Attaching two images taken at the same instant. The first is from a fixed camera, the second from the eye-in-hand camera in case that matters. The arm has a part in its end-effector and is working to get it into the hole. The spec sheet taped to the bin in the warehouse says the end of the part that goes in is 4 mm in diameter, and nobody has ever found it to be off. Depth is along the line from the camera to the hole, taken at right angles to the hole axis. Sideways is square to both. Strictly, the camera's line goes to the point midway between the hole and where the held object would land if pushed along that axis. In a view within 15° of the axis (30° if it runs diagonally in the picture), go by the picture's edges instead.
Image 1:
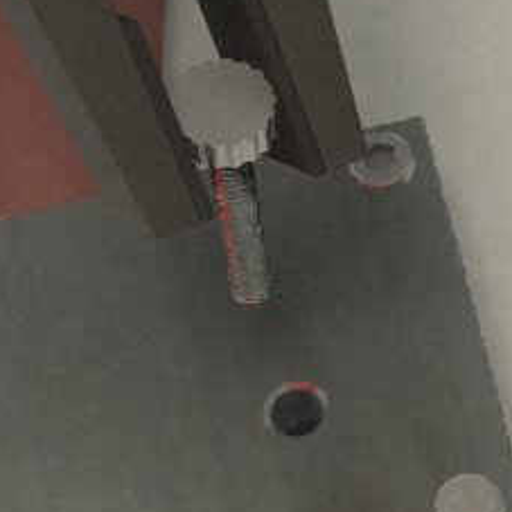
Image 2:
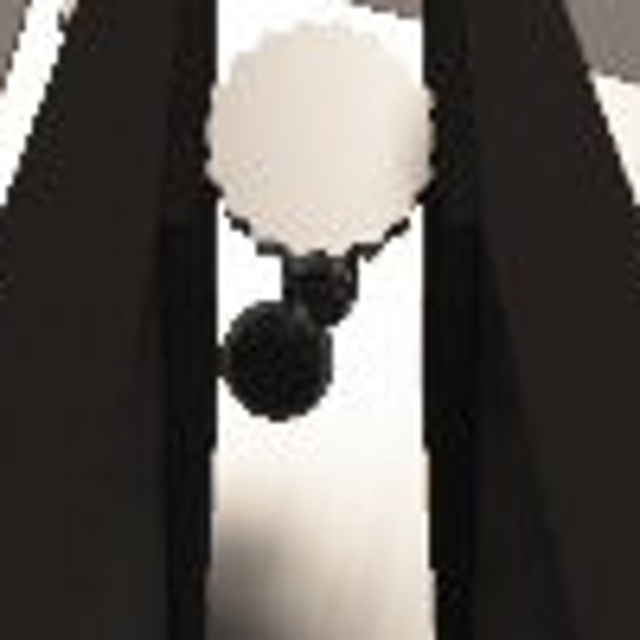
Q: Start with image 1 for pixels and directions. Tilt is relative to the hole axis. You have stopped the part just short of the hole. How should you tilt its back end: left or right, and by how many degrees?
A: Left, 7°
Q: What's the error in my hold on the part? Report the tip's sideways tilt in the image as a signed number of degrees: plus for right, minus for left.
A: -7°
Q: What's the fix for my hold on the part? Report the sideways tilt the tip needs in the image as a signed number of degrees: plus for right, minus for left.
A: 7°
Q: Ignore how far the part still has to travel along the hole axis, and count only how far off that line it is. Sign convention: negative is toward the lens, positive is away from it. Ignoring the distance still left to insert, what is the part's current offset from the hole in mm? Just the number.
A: 1.2
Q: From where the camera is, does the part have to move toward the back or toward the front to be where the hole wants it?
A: front
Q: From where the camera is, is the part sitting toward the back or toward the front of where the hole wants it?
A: back
